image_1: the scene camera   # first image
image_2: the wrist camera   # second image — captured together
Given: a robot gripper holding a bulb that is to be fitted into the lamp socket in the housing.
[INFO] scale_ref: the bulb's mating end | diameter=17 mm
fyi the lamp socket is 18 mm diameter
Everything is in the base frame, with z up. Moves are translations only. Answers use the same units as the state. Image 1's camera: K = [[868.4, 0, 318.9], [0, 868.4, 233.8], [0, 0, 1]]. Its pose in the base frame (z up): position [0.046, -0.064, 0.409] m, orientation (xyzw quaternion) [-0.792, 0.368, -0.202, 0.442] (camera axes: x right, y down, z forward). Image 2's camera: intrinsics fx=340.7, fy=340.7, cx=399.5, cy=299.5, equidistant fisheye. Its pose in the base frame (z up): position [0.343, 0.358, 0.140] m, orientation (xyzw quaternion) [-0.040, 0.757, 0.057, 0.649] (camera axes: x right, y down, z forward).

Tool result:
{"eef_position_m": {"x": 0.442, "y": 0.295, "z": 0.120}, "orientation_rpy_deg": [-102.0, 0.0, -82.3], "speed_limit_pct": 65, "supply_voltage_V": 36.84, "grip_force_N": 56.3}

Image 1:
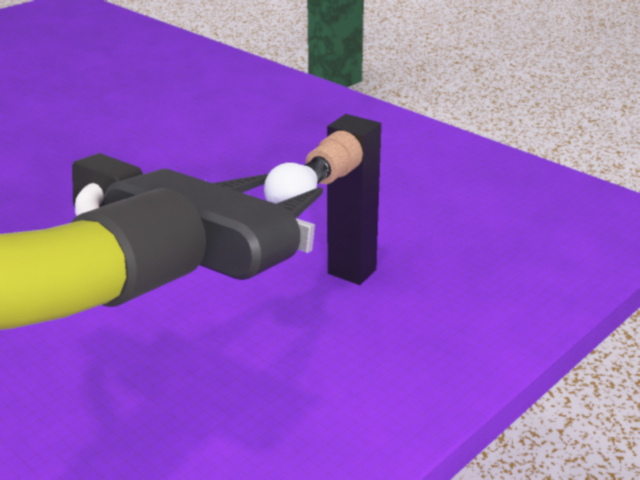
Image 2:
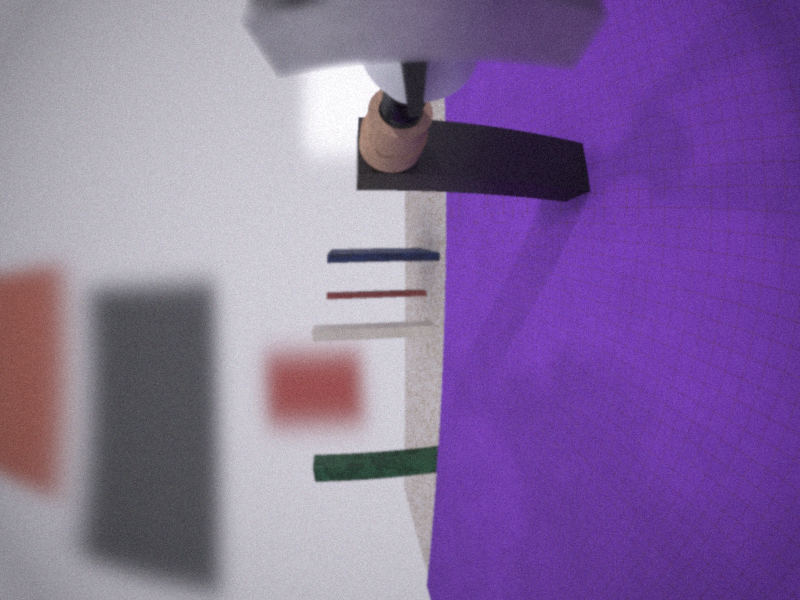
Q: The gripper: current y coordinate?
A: 0.295 m
